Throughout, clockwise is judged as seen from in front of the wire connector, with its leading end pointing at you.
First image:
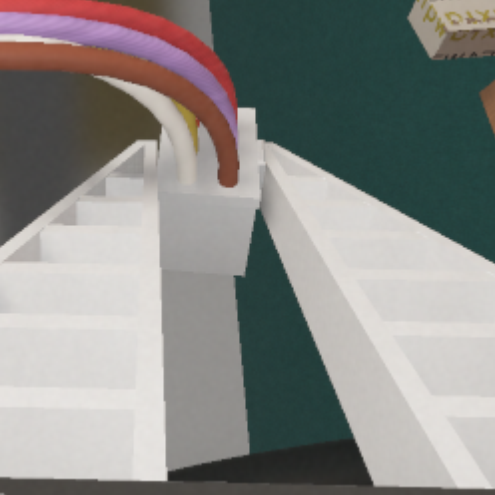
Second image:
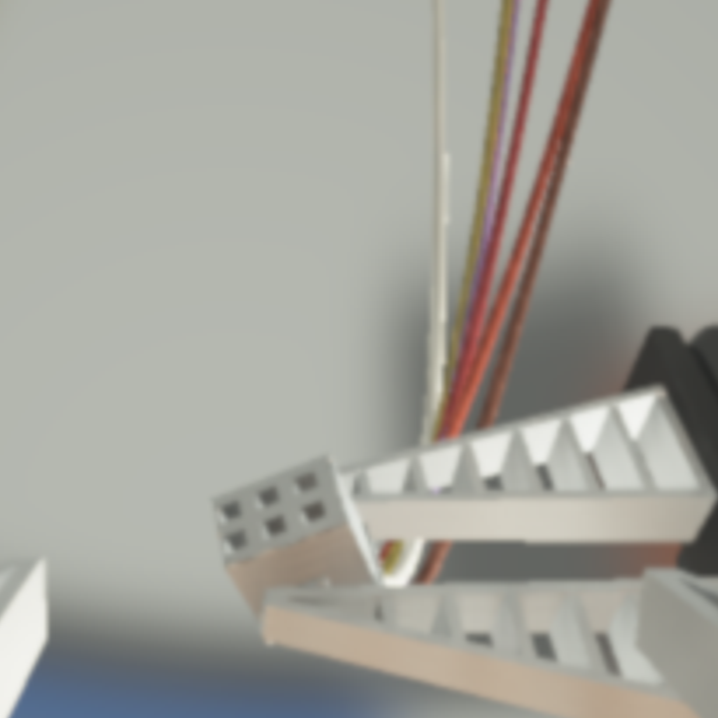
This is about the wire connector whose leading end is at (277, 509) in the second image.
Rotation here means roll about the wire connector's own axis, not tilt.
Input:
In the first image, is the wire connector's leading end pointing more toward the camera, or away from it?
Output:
Away

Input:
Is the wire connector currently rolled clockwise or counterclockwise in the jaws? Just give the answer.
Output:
Counterclockwise

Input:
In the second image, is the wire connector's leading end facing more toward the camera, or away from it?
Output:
Toward
